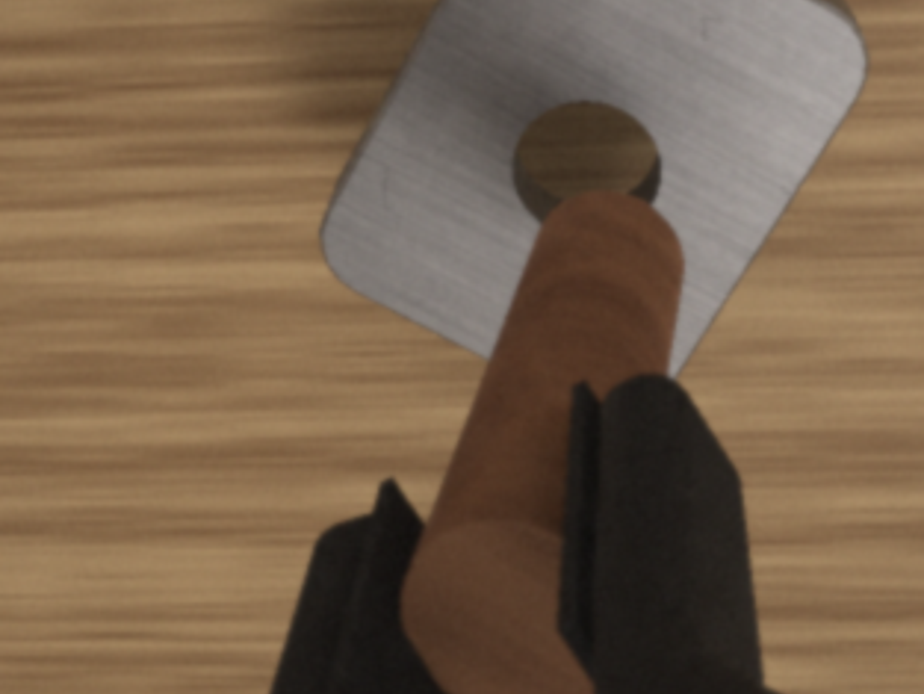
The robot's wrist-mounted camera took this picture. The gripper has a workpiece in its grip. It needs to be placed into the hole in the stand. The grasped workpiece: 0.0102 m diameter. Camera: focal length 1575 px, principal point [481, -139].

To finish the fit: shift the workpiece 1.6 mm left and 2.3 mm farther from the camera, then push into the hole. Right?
No. That move goes the wrong way. Tilt the workpiece's tail end 7.0° right and 2.2° farther from the camera, pivoting on its tip. Shift the workpiece 1.6 mm left and 2.3 mm closer to the camera. Then push it straight in.
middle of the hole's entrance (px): [586, 170]
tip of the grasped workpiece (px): [608, 261]
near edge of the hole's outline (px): [587, 100]
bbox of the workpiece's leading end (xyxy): [534, 190, 684, 331]
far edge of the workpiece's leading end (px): [607, 331]
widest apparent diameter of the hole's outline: 150 px
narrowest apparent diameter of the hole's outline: 137 px
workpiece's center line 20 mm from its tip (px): [564, 424]
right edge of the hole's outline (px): [661, 172]
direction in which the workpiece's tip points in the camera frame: [0.20, -0.20, 0.96]
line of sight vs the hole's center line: 25.1°
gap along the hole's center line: 9.1 mm
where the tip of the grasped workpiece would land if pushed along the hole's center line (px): [608, 200]
